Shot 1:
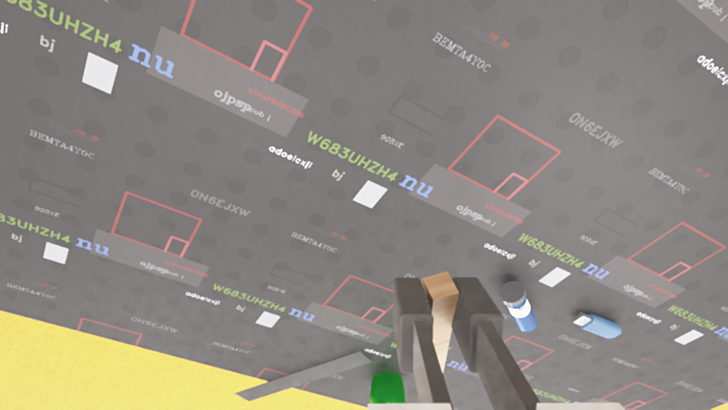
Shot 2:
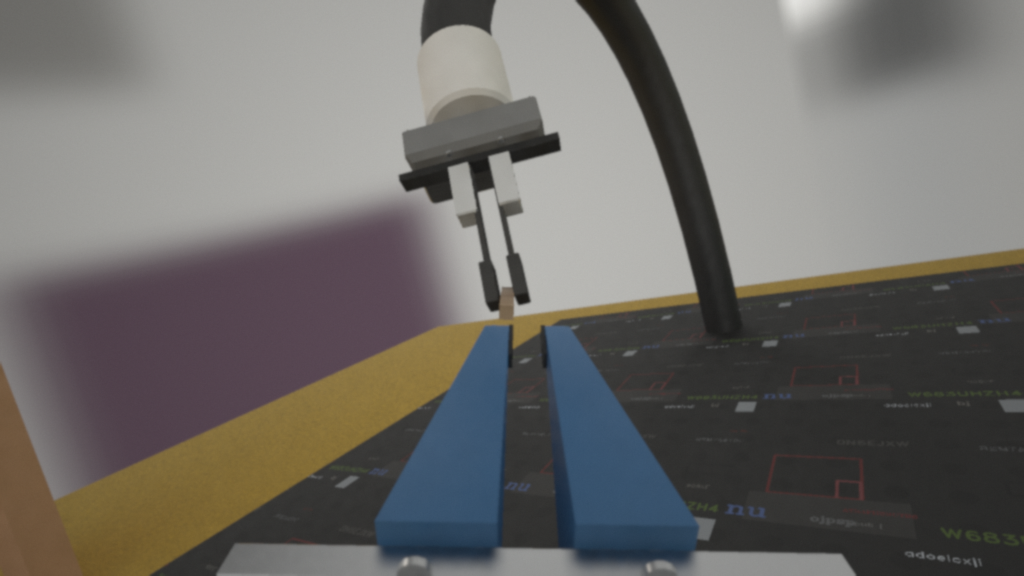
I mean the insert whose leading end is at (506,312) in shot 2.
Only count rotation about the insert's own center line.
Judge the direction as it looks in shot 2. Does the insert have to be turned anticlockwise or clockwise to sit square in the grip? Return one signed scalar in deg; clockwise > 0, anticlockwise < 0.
-18

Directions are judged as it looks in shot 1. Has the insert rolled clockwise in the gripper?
No
